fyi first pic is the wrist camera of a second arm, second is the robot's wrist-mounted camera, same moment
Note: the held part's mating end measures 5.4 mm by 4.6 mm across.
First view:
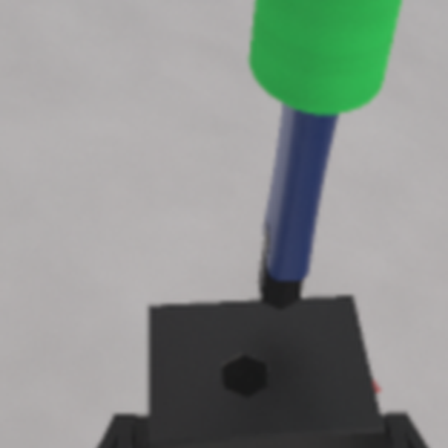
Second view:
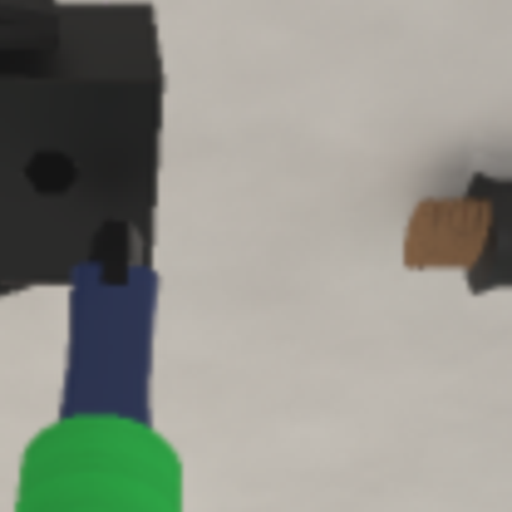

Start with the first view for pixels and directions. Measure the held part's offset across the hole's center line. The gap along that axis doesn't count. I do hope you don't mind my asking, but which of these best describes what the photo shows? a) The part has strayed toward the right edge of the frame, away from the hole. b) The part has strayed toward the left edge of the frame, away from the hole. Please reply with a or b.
a

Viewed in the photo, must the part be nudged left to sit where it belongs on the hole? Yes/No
Yes

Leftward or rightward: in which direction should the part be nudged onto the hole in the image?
Leftward

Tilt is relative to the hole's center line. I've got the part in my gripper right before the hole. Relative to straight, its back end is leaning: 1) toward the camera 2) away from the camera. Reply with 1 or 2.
1

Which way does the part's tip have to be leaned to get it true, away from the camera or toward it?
Toward

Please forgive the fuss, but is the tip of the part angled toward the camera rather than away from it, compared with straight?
No

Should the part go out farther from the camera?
No

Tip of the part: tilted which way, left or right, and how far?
4° to the left
